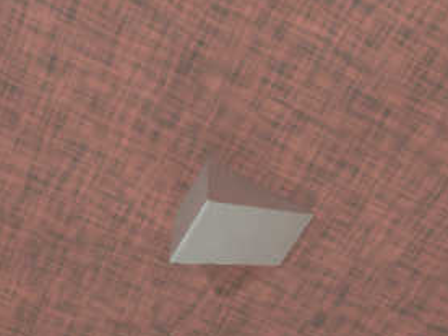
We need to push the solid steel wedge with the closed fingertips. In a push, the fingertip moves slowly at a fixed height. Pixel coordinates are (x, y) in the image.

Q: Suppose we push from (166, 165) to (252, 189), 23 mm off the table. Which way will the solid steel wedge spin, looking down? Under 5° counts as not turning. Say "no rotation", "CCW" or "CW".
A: CW

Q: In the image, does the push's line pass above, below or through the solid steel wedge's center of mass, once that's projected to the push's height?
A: Above it

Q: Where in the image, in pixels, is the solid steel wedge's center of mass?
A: (230, 219)

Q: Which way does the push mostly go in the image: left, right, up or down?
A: right
